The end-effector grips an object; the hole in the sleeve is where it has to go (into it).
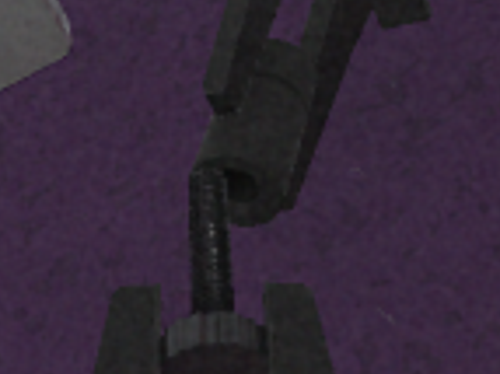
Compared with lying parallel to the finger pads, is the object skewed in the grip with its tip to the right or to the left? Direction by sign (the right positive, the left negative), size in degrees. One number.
-1
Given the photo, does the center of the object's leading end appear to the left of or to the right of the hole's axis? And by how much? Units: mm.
left, 4.6 mm
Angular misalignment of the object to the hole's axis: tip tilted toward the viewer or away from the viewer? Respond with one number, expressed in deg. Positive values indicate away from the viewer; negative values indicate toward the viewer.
-2
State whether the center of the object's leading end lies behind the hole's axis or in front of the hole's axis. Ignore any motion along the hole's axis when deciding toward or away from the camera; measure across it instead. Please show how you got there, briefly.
Tip at (207, 180), hole at (235, 192)
Gap along the axis ≈ 3.2 mm
Pushed straight in, it lands at (212, 166)
Its miss has a component of 16.5 px toward the viewer
Scale that way ≈ 4.66 px/mm
Offset = 16.5 / 4.66 = 3.5 mm
Final answer: in front
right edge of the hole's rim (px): (256, 199)
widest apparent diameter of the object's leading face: 38 px
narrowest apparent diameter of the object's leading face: 25 px
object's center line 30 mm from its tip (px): (214, 367)
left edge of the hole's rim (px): (214, 184)
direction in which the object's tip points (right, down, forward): [-0.04, -0.61, 0.79]
